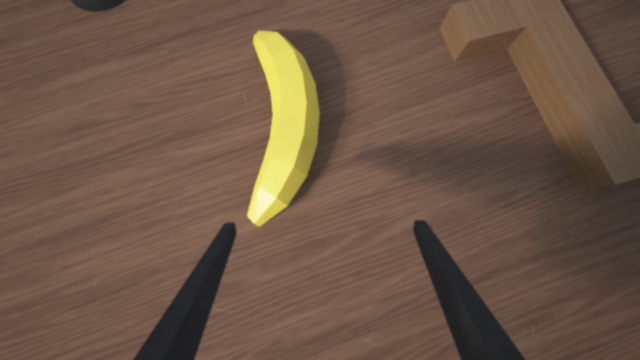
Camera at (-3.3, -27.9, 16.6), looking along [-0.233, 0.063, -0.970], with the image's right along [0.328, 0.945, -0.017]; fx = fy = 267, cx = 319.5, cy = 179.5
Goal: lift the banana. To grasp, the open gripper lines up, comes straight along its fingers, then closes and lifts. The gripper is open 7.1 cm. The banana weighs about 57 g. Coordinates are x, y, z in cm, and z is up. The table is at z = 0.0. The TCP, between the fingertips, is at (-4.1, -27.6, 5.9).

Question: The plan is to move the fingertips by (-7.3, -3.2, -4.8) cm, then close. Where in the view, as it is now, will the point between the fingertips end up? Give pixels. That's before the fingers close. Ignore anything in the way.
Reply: (238, 136)

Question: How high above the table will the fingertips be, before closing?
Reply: 1.1 cm

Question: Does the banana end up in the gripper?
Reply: No
